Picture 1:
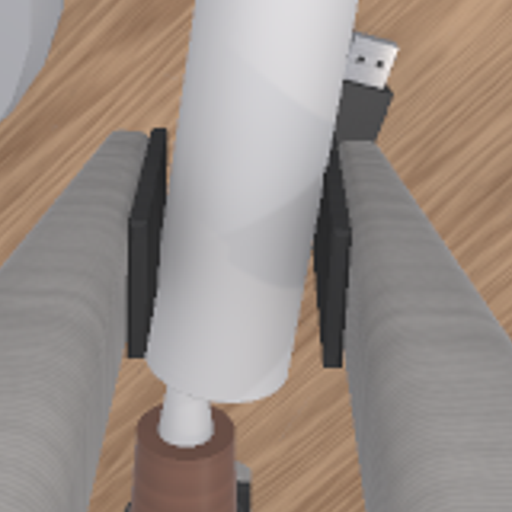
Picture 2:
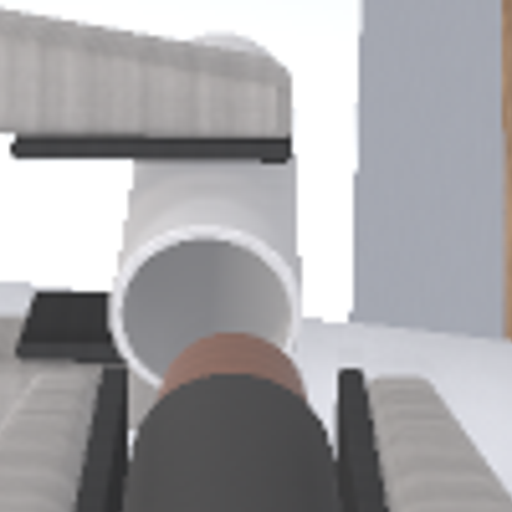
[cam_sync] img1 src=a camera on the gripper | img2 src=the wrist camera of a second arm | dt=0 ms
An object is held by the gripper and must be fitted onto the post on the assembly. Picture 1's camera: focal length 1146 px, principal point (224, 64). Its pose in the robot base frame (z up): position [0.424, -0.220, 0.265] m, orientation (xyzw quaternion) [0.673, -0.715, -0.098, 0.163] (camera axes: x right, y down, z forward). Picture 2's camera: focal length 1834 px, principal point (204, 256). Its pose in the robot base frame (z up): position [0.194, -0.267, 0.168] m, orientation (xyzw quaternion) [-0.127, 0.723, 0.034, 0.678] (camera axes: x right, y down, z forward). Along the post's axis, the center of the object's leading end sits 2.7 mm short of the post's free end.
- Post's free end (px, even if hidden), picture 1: (187, 369)
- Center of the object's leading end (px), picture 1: (216, 361)
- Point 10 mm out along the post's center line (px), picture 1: (189, 293)
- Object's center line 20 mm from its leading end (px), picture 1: (242, 203)
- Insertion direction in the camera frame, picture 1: [-0.04, 0.95, 0.30]
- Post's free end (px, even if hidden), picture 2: (232, 365)
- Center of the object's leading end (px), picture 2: (206, 316)
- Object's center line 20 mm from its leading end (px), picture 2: (211, 224)
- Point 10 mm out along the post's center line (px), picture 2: (233, 324)
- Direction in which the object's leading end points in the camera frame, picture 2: [-0.03, 0.41, -0.91]
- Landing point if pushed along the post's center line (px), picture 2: (205, 327)
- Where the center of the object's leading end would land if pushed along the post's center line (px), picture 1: (215, 382)

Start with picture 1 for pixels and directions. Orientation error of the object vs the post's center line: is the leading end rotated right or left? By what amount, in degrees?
6 degrees left

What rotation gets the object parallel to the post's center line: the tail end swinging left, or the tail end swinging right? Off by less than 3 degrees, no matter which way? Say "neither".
Left

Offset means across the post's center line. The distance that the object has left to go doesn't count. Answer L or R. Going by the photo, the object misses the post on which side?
R

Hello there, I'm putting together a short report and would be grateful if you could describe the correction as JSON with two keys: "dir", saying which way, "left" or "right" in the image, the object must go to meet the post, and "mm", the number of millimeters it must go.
{"dir": "left", "mm": 3.3}

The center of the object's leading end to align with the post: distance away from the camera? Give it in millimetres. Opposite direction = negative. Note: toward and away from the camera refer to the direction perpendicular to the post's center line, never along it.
2.4

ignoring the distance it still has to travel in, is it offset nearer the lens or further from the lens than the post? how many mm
nearer the lens, 2.4 mm

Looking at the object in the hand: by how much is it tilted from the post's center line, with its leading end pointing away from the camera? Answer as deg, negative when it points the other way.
0
